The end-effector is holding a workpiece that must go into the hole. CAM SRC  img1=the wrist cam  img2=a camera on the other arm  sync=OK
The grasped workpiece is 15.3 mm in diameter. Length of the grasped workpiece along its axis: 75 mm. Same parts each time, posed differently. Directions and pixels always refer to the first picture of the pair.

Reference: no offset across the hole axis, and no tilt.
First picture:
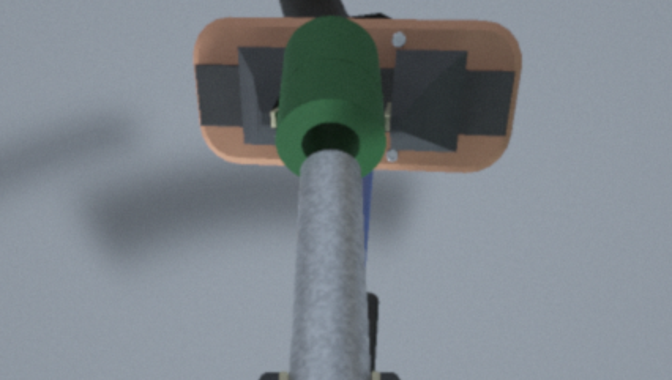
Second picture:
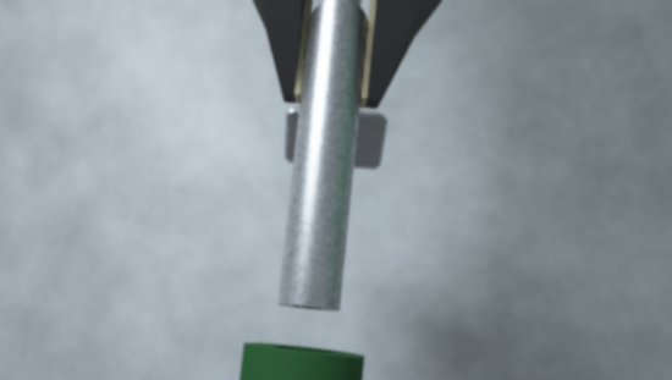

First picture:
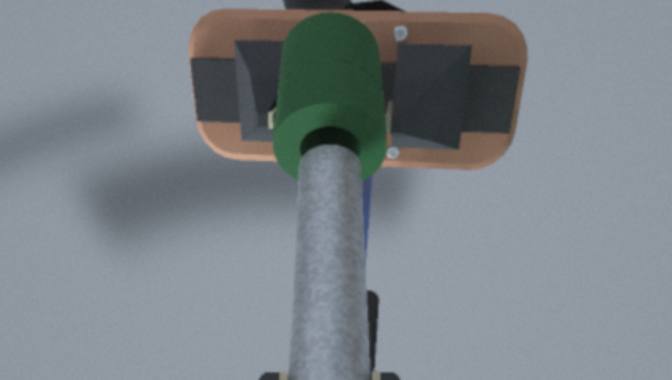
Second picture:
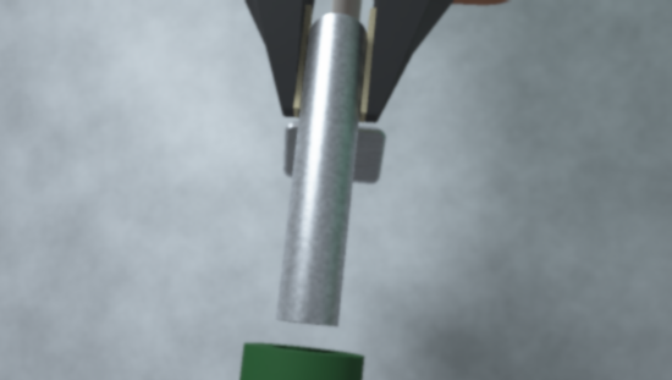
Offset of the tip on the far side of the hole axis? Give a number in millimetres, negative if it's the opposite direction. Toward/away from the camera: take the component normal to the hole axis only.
0

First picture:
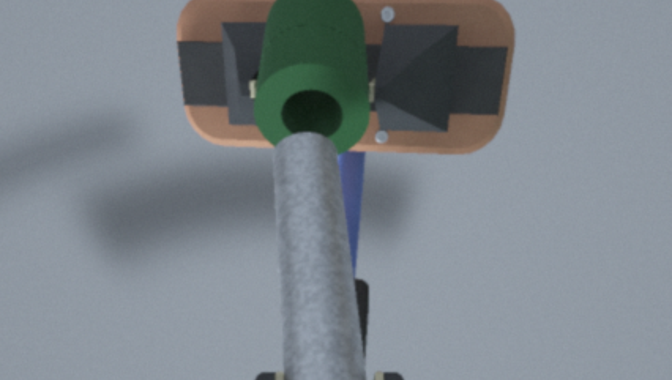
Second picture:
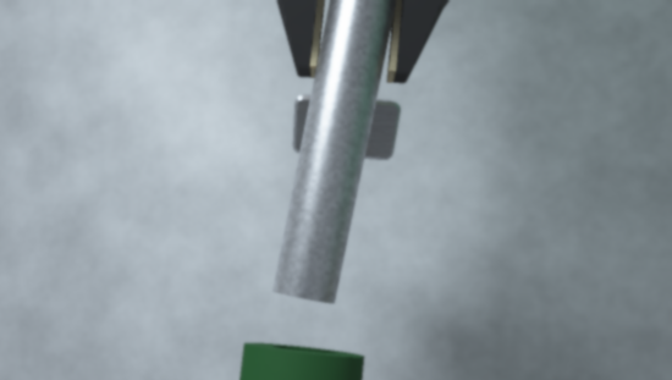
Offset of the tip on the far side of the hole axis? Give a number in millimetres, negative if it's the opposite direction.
2
